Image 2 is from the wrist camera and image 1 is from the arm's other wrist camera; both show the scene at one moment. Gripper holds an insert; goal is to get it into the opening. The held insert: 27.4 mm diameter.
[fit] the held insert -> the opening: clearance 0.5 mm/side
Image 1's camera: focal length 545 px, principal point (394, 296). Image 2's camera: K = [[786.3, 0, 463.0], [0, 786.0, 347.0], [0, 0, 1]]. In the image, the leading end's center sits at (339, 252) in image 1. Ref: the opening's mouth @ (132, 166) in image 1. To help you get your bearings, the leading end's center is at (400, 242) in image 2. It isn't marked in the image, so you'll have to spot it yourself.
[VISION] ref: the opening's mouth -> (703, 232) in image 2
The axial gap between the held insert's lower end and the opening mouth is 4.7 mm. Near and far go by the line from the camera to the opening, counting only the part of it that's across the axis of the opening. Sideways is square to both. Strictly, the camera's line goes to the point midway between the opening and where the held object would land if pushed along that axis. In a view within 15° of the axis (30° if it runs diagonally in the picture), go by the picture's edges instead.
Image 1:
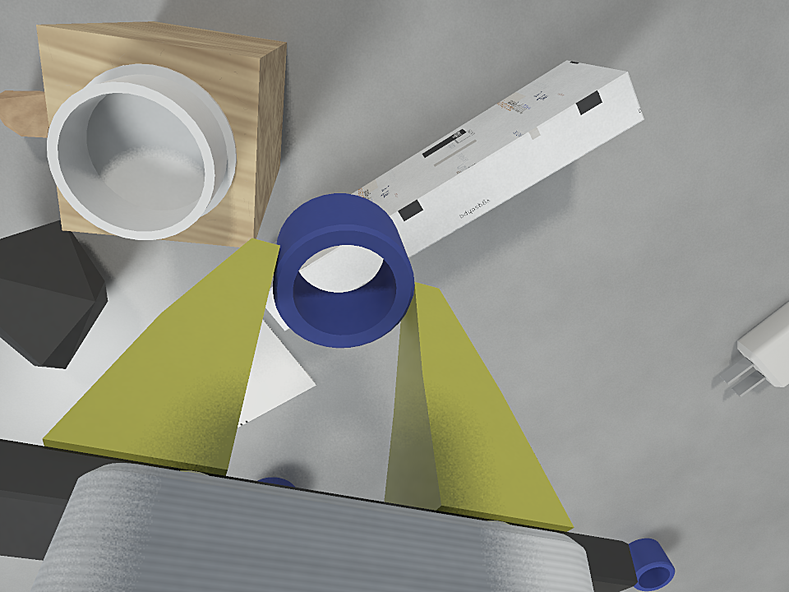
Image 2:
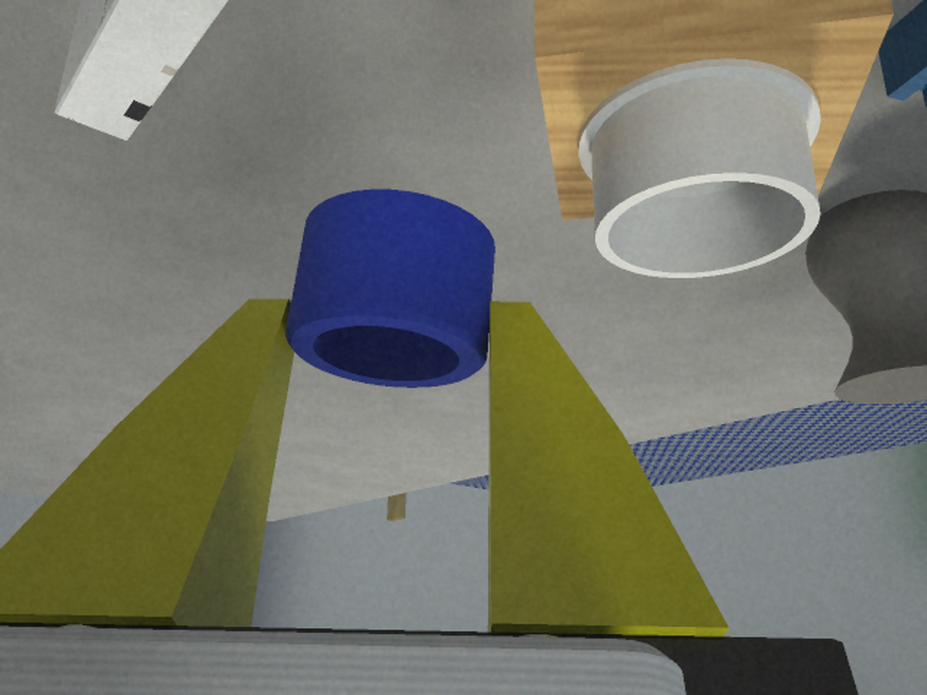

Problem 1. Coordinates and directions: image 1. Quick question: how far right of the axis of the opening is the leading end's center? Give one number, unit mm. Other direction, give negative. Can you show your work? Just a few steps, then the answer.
Leading end at (339, 252), opening at (132, 166)
Gap along the axis ≈ 4.7 mm
Pushed straight in, it lands at (339, 245)
Its miss has a component of 219.7 px right
Scale that way ≈ 4.88 px/mm
Offset = 219.7 / 4.88 = 45.0 mm
Answer: 45.0
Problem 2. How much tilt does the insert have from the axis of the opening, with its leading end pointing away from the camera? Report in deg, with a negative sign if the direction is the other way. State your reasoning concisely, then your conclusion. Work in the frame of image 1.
Leading end at (339, 252)
10 mm back along its center line: (342, 274)
If it were straight, that would be at (340, 271)
The difference has a component of 1.1 px farther from the camera
At about 4.58 px/mm, that's 1.1 / 4.58 = 0.2 mm
Its tail end leans asin(0.2 / 10) = 1° that way, so its leading end points closer to the camera
Answer: -1
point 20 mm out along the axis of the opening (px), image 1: (95, 194)
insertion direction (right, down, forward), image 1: [-0.10, -0.45, 0.89]
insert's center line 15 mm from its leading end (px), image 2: (388, 338)
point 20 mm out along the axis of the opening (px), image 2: (715, 357)
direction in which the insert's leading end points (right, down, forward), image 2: [0.08, -0.92, 0.38]
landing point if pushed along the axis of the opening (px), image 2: (402, 214)
